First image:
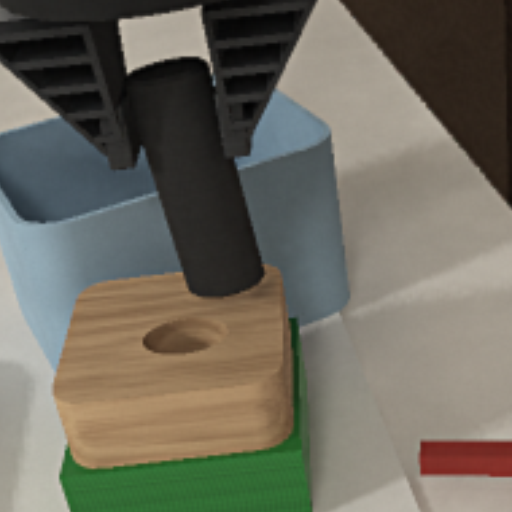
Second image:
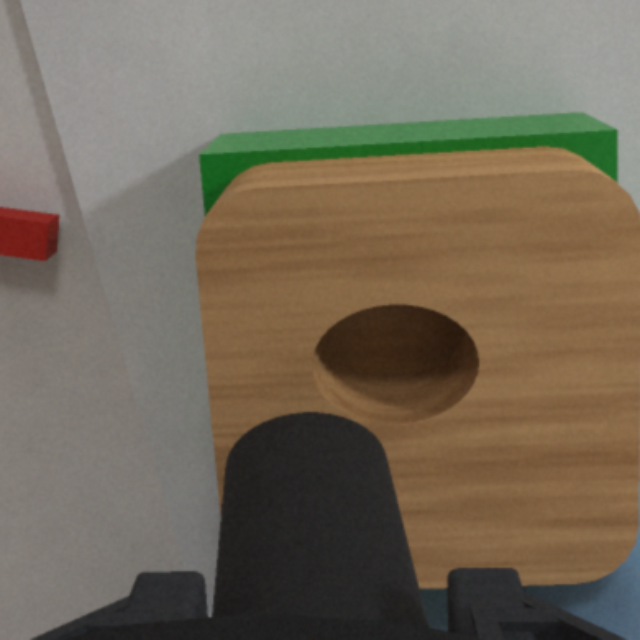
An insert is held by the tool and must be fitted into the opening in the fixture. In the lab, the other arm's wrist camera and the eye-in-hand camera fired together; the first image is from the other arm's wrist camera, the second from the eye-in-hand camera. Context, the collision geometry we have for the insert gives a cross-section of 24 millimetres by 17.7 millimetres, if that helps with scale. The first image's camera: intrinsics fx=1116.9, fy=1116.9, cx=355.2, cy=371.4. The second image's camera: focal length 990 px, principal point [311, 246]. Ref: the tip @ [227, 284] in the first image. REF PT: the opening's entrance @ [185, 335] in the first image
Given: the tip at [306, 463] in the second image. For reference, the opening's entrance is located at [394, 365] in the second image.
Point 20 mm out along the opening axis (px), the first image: [172, 278]
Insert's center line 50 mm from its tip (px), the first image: [182, 131]
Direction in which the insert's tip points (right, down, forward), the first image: [0.19, 0.81, 0.56]
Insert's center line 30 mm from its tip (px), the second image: [315, 581]
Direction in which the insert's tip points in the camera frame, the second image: [-0.04, -0.26, 0.97]
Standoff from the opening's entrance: 9.6 mm
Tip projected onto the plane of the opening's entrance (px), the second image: [309, 436]
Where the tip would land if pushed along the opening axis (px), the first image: [232, 310]
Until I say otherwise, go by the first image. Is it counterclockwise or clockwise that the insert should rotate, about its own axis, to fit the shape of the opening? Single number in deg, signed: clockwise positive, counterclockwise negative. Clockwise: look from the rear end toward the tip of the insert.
-1.3
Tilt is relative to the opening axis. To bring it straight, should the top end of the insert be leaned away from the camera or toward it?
Lean it 2.1 degrees toward the camera.
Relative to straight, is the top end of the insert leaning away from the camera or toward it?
It leans 2.1 degrees away from the camera.
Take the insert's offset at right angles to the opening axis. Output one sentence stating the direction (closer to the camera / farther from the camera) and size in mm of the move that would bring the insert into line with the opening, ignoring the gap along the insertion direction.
Move it 9.0 mm closer to the camera.
